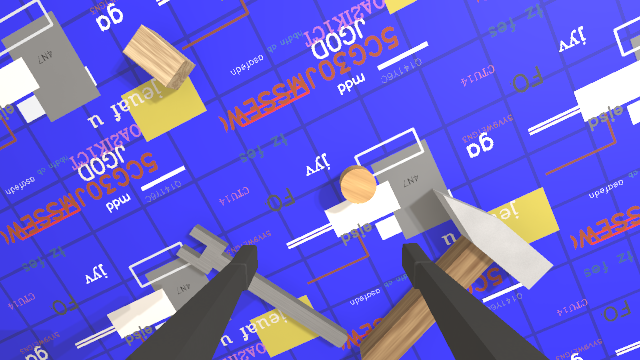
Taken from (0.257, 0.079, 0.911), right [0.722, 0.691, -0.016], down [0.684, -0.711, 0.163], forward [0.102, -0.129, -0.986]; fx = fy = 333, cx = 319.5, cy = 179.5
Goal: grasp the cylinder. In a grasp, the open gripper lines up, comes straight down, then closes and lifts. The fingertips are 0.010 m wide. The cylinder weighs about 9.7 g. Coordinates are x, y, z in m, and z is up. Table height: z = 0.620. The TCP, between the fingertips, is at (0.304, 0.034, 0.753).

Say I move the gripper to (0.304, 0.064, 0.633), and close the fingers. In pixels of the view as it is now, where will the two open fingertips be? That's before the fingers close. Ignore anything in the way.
(310, 176) and (395, 175)

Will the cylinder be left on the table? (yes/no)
no
